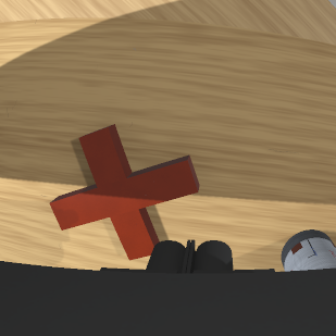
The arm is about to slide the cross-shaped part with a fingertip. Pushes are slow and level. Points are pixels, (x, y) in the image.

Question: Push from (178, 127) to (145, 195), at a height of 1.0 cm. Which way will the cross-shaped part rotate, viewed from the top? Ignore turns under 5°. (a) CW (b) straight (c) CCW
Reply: a
